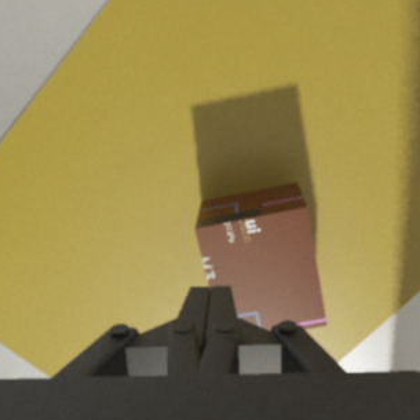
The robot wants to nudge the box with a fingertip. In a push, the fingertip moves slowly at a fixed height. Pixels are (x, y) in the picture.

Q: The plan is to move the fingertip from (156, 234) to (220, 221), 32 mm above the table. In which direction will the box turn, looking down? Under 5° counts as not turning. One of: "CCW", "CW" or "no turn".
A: CW
